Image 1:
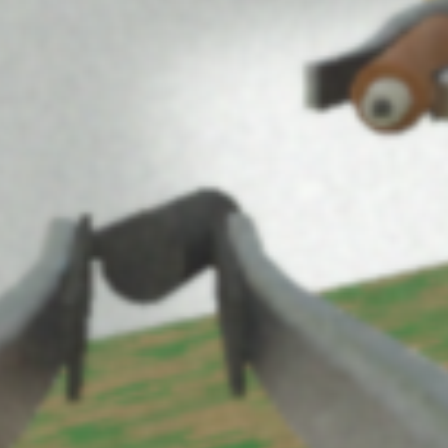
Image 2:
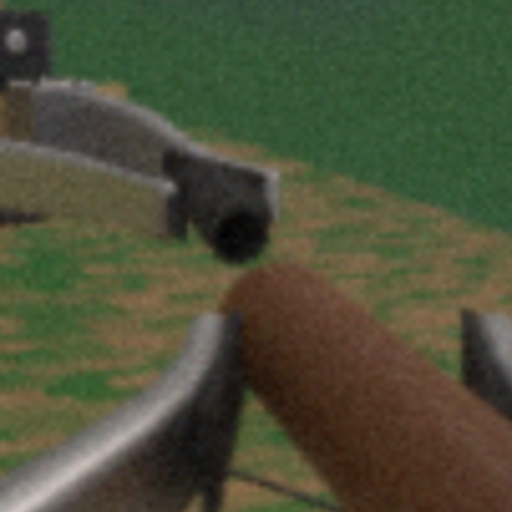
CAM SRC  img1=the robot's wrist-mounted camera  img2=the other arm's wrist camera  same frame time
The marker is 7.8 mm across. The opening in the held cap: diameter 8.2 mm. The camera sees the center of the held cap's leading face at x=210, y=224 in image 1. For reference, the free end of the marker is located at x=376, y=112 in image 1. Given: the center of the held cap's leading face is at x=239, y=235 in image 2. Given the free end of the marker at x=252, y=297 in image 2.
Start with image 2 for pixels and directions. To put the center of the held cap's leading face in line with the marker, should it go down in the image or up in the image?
Up
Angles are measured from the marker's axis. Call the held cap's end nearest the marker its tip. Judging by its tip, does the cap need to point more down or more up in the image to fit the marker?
up
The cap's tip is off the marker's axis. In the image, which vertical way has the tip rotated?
Down
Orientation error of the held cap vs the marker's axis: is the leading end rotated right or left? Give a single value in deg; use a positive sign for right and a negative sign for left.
2
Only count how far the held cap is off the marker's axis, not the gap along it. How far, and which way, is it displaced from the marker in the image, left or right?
11.9 mm right
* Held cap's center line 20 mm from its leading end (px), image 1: x=167, y=246
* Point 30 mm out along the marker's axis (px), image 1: x=343, y=146
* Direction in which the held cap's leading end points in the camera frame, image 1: [0.31, -0.06, 0.95]
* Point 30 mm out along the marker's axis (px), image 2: x=205, y=250
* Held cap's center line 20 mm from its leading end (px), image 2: x=211, y=201
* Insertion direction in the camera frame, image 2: [0.24, 0.15, -0.96]
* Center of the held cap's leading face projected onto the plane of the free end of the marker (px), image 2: x=346, y=326
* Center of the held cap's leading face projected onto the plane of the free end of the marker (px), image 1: x=310, y=134
